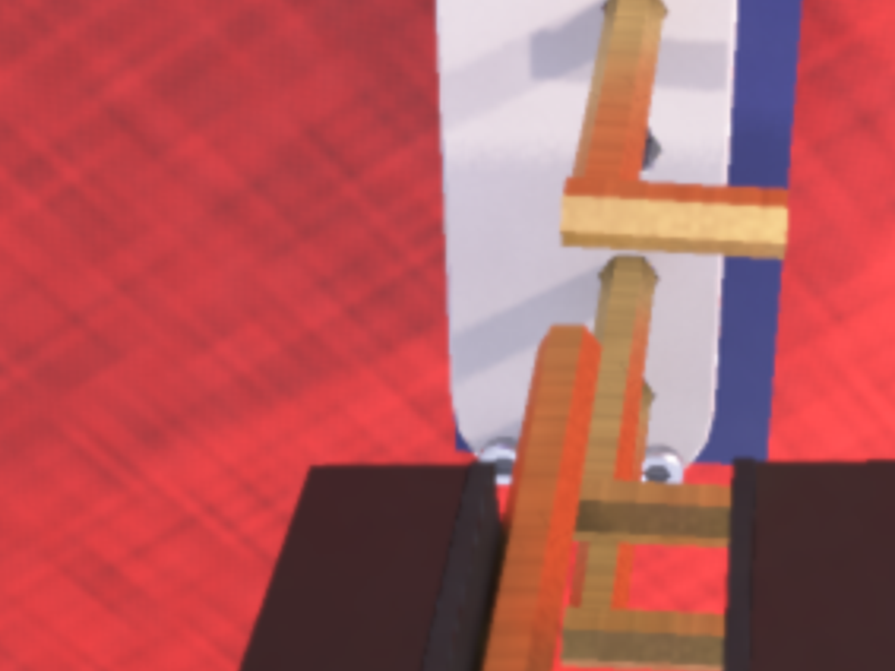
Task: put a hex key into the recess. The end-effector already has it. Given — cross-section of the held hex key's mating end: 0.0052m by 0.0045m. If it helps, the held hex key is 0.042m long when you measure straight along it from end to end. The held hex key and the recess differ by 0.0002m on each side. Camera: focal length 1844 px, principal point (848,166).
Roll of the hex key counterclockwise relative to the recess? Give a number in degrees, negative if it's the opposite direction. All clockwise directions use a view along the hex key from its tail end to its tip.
4.2
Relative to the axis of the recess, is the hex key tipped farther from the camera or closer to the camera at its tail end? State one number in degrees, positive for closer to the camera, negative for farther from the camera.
0.6
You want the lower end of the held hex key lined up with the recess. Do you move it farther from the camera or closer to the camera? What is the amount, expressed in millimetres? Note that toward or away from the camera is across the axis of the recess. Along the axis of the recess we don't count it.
2 mm closer
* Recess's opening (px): (632,149)
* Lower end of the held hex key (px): (570,344)
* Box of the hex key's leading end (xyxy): [539, 322, 600, 367]
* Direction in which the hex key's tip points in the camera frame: [-0.02, -0.51, 0.86]
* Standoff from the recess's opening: 29 mm
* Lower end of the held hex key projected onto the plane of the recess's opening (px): (603,160)
